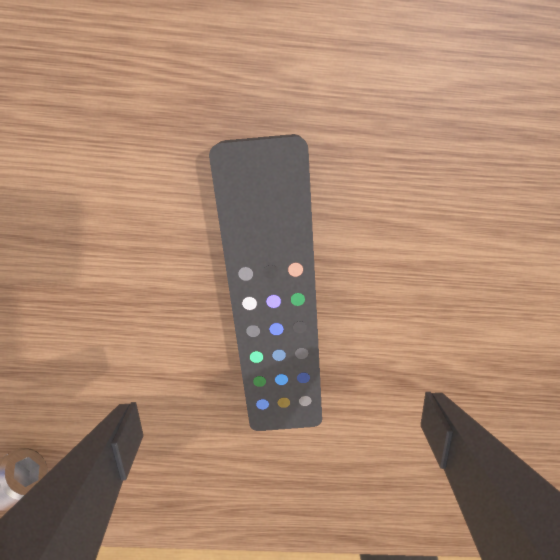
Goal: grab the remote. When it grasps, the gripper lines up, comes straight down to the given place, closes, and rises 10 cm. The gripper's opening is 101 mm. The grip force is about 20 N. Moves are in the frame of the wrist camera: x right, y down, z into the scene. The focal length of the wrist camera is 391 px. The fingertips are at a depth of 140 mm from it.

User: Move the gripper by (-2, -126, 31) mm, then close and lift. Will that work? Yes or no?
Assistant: No

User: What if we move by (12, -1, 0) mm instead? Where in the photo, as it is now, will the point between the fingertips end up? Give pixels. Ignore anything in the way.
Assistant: (314, 410)

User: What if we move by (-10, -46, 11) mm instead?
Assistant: (256, 284)

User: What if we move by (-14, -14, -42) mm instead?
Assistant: (226, 416)

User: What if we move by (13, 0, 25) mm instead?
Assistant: (313, 393)

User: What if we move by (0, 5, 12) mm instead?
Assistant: (281, 415)

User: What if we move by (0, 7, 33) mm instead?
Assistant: (281, 403)

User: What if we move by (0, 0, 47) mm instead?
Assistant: (281, 379)

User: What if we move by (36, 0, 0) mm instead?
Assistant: (383, 413)
